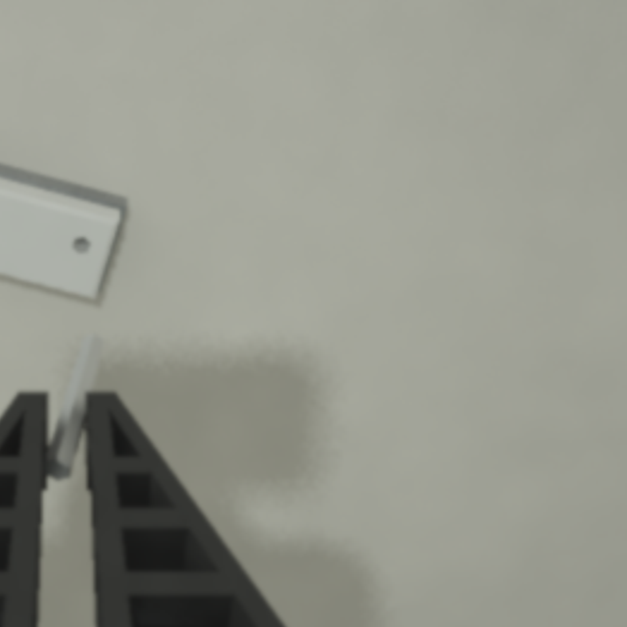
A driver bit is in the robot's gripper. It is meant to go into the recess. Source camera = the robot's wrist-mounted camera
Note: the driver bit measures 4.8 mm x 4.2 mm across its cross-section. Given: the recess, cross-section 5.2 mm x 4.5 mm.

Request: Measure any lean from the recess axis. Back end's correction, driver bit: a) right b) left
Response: a

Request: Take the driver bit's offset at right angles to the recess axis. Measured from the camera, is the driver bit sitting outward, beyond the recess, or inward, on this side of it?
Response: Outward

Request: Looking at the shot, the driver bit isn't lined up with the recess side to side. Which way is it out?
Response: Right

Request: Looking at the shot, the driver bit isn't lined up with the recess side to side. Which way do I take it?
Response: Left

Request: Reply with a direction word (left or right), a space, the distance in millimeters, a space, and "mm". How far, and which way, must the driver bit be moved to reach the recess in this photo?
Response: left 6 mm
